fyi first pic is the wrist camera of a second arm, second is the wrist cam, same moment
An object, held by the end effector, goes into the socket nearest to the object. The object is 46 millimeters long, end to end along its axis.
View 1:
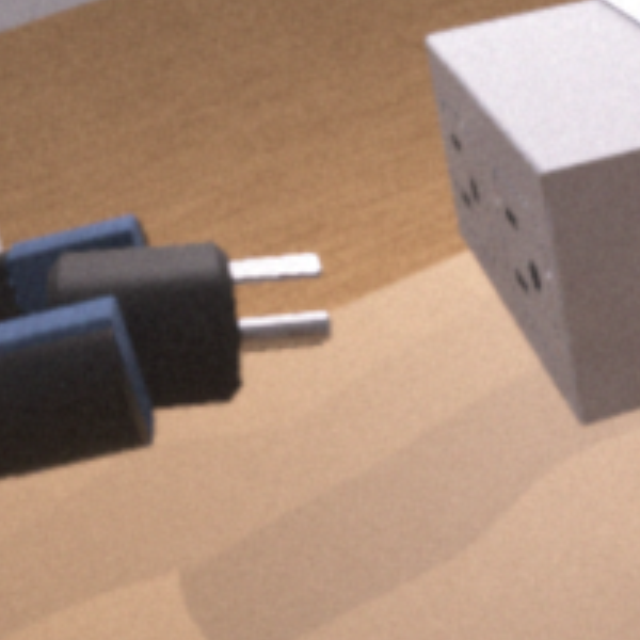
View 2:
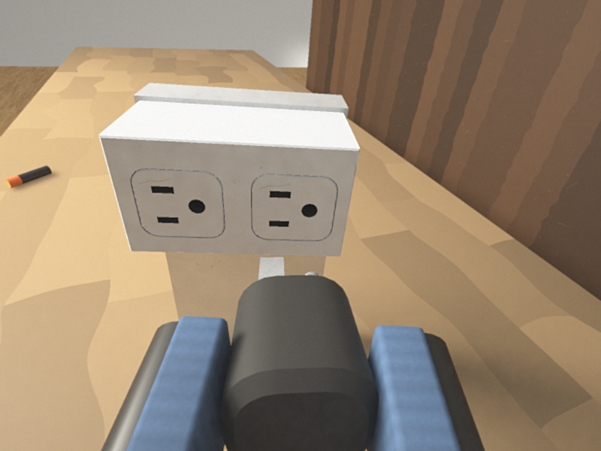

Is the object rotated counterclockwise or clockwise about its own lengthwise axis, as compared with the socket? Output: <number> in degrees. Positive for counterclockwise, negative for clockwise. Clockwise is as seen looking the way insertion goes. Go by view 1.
3

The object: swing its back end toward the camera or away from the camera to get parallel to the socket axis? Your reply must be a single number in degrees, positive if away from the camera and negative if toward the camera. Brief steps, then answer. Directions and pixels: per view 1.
If it were straight, the object would be seen about 89° from end-on
It's seen about 83° from end-on
Its back end leans 89 - 83 = 6° toward the camera, so its tip points away from the camera
Answer: 6

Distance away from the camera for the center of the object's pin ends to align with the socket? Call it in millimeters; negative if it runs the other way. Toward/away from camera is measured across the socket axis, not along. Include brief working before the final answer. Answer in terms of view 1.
View 1: tip at [324, 312], socket at [525, 262]
View 2: tip at [290, 278], socket at [293, 210]
Let g be the gap along the axis, d the offset away from view 1's camera, and s the offset downward in view 1
s ≈ -0.8 mm
In view 1 it looks 35.2 mm out along the axis: 0.98 g + 0.19 d = 35.2
In view 2 it looks -1.8 mm across the axis (right is positive): -0.93 d + 0.37 s = -1.8
Solving: g = 35.6 mm, d = 1.6 mm
Answer: -1.6

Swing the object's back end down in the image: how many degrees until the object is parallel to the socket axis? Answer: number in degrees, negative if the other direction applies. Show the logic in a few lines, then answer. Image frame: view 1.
Tip at [324, 312]
30 mm back along its center line: [149, 328]
If it were straight, that would be at [156, 359]
The difference has a component of 31.4 px up in the image
At about 6.03 px/mm, that's 31.4 / 6.03 = 5.2 mm
Its back end leans asin(5.2 / 30) = 10° that way, so its tip points down in the image
Answer: 10
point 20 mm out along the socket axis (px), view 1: [414, 292]
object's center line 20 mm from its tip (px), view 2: [294, 326]
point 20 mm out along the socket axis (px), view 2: [295, 244]
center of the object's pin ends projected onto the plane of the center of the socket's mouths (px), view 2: [288, 210]
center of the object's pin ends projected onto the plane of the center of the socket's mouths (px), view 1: [522, 258]
